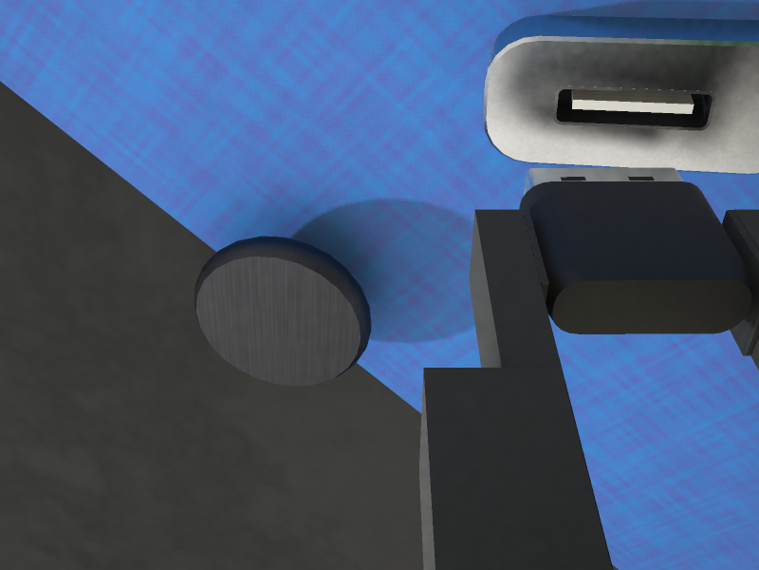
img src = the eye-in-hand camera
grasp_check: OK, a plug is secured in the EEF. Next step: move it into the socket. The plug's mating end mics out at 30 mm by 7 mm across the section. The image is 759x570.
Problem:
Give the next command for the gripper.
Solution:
Tilt the plug's rear end 9 degrees left and 3 degrees toward the camera, pivoting on its leading end. Shift the plug 8.2 mm right and 8.2 mm toward the camera. Then slide it straight in.
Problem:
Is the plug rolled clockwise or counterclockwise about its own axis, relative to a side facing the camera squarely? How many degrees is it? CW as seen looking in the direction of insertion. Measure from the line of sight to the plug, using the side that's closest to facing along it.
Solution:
clockwise, 28 degrees
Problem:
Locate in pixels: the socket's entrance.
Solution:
[632, 108]
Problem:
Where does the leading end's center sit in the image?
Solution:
[599, 182]
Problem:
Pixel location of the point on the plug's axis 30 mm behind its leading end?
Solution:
[637, 273]
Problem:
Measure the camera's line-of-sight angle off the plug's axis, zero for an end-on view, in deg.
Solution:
34 degrees
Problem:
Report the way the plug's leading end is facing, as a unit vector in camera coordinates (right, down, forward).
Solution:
[0.00, -0.62, 0.78]
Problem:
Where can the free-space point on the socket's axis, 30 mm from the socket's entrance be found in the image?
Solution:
[645, 182]
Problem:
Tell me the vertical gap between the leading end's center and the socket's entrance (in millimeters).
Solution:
13.6 mm
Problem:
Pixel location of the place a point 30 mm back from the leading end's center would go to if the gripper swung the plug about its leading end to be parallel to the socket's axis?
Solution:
[606, 271]
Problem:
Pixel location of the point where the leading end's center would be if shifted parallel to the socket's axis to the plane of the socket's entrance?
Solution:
[596, 150]
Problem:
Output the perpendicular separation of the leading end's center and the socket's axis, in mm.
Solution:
11.6 mm
